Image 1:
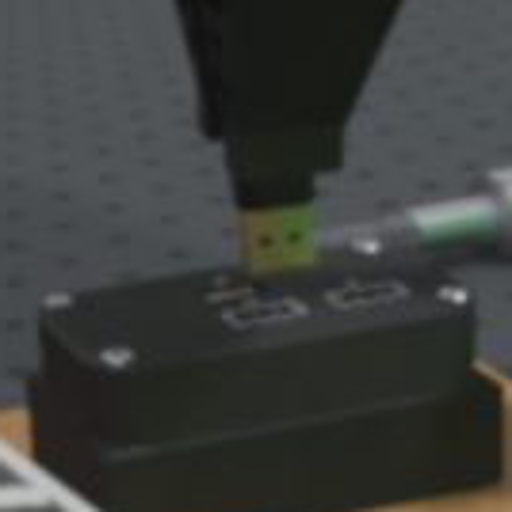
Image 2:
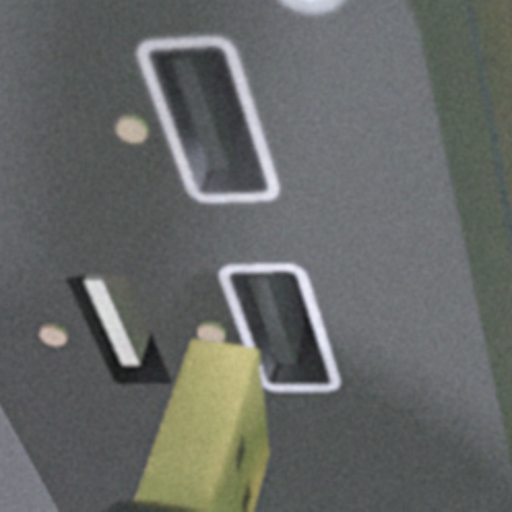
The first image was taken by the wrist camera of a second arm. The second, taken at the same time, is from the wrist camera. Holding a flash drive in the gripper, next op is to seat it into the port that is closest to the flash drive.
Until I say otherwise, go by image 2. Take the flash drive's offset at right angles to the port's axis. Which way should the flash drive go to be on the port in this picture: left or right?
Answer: right
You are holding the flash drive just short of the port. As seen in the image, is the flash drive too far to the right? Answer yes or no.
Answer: No
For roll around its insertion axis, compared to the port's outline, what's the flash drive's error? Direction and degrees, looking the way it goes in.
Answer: Clockwise 11°
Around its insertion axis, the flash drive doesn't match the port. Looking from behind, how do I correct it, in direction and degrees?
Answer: Counter-clockwise by 11°
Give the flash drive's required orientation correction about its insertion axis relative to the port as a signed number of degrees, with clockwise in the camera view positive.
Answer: -11°
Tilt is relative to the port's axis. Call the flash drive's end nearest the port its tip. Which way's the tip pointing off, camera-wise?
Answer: Toward the camera.
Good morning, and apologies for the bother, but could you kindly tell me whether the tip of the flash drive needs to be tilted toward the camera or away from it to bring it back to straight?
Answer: Away
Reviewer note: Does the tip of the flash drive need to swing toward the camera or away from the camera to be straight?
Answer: The tip needs to swing 2° away from the camera.
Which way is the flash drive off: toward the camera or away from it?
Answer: Toward the camera, 2.8 mm.
